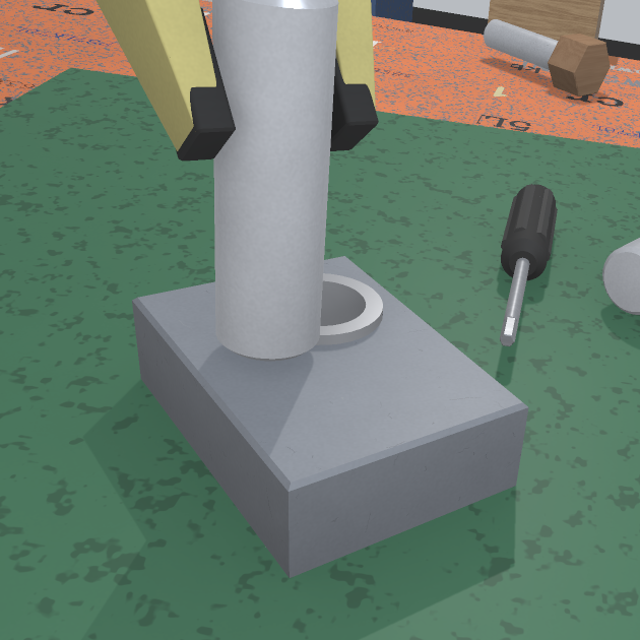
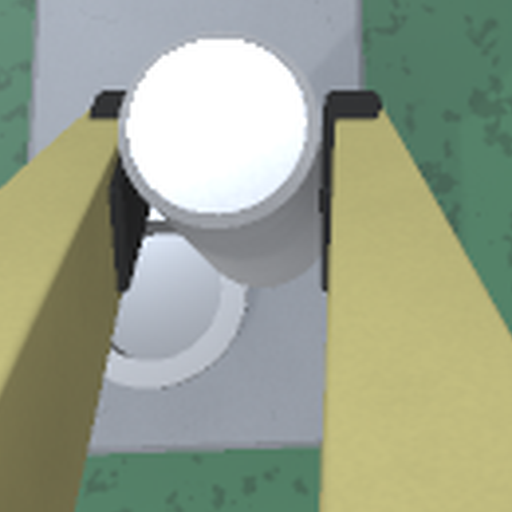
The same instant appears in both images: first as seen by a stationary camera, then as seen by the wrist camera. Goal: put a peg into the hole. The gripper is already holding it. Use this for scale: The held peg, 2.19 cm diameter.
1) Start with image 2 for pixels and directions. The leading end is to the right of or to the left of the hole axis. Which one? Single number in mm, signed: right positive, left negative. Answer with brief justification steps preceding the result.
Leading end at [263, 219], hole at [152, 289]
Gap along the axis ≈ 0.6 mm
Pushed straight in, it lands at [263, 220]
Its miss has a component of 109.1 px right
Scale that way ≈ 6.21 px/mm
Offset = 109.1 / 6.21 = 17.6 mm
Answer: 17.6

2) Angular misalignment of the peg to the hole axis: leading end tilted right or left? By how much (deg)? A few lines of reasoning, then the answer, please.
Leading end at [263, 219]
50 mm back along its center line: [236, 163]
If it were straight, that would be at [253, 163]
The difference has a component of 17.3 px left
At about 8.02 px/mm, that's 17.3 / 8.02 = 2.2 mm
Its rear end leans asin(2.2 / 50) = 3° that way, so its leading end points right
Answer: Right, 3°

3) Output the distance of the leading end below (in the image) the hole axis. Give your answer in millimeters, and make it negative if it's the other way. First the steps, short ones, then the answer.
Leading end at [263, 219], hole at [152, 289]
Gap along the axis ≈ 0.6 mm
Pushed straight in, it lands at [263, 220]
Its miss has a component of 69.3 px toward the top of the picture
Scale that way ≈ 6.28 px/mm
Offset = 69.3 / 6.28 = 11.0 mm
Answer: -11.0

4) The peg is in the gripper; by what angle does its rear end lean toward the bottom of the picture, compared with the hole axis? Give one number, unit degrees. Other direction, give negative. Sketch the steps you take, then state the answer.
Leading end at [263, 219]
50 mm back along its center line: [236, 163]
If it were straight, that would be at [253, 163]
The difference has a component of 0.6 px toward the top of the picture
At about 7.94 px/mm, that's 0.6 / 7.94 = 0.1 mm
Its rear end leans asin(0.1 / 50) = 0° that way
Answer: 0
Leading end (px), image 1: [268, 338]
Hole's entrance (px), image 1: [318, 302]
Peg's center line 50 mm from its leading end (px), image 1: [273, 112]
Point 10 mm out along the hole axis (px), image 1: [319, 264]
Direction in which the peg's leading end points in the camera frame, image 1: [-0.16, 0.84, 0.52]
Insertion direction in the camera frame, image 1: [-0.13, 0.83, 0.55]
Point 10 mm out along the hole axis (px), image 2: [145, 283]
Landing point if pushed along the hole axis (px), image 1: [268, 340]
